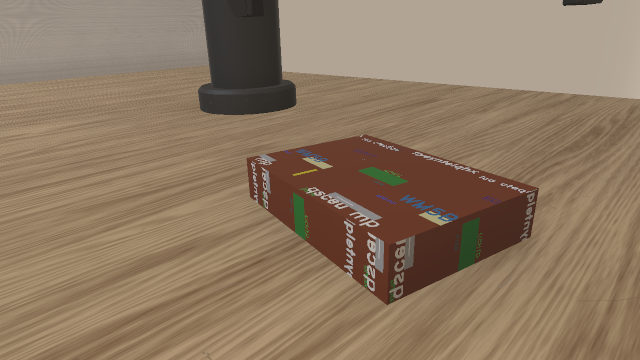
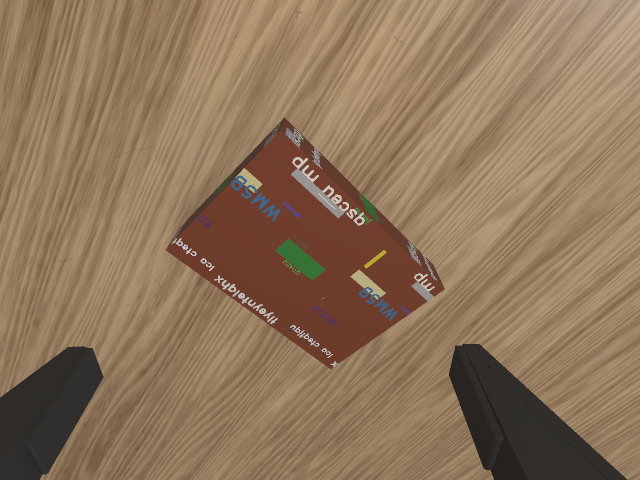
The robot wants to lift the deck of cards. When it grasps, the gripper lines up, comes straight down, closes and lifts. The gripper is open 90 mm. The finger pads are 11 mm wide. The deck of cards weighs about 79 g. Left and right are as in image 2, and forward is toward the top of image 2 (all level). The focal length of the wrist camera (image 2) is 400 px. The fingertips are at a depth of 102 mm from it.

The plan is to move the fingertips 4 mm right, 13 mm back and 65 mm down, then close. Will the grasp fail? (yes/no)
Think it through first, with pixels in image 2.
Open fingertips: (190, 265) and (408, 264)
Their height above the table: 7 mm
Way in: a finger hits the deck of cards at (413, 288).
Answer: yes

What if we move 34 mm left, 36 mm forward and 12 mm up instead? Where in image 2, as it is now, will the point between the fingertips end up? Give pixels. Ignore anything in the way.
(76, 270)

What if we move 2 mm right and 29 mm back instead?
(287, 431)

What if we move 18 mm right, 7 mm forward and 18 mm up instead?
(354, 400)

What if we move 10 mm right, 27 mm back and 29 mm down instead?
(315, 352)

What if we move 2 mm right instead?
(283, 360)
